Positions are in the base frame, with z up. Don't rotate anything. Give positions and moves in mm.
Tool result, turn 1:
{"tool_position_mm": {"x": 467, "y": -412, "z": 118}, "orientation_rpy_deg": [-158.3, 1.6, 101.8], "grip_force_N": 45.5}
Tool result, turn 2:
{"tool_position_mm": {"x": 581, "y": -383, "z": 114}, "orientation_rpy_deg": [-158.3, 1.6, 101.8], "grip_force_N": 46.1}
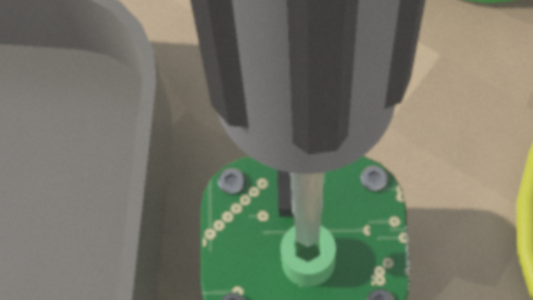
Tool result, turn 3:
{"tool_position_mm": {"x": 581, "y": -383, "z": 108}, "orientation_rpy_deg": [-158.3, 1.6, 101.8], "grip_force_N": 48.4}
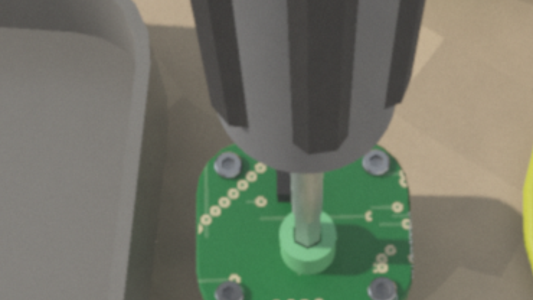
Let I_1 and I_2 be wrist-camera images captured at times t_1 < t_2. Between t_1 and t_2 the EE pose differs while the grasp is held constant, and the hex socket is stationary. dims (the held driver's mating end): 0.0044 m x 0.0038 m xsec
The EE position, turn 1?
{"x": 467, "y": -412, "z": 118}
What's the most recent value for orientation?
[-158.3, 1.6, 101.8]
